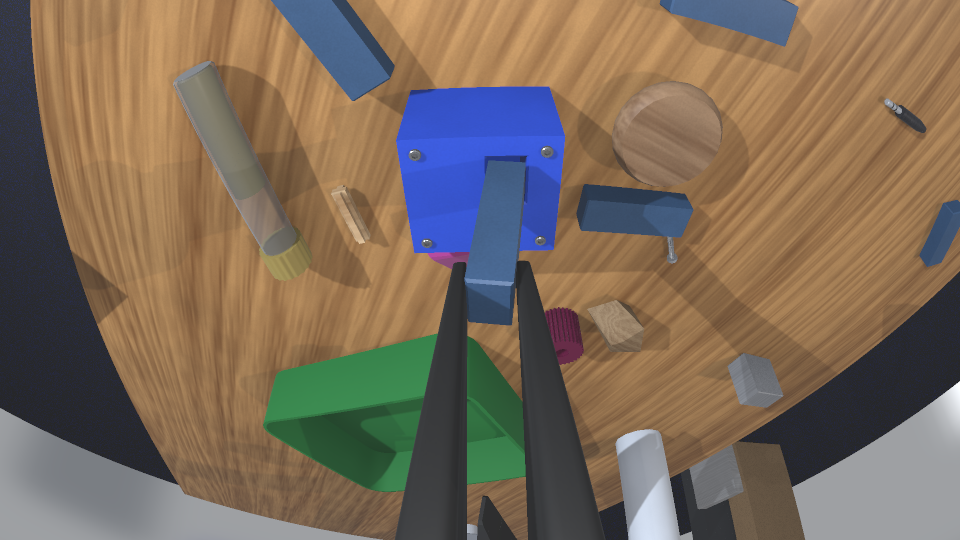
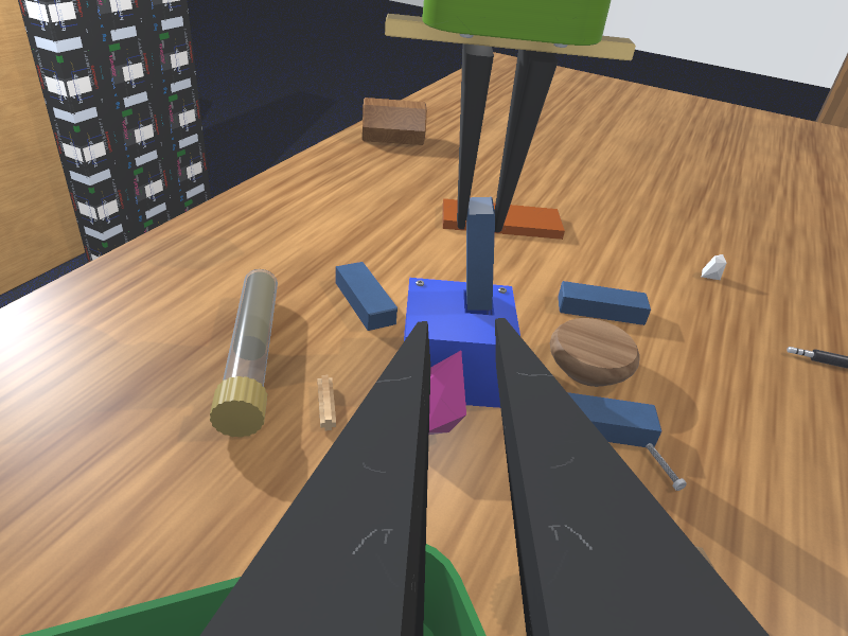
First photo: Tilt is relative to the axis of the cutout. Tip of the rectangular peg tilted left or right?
Right
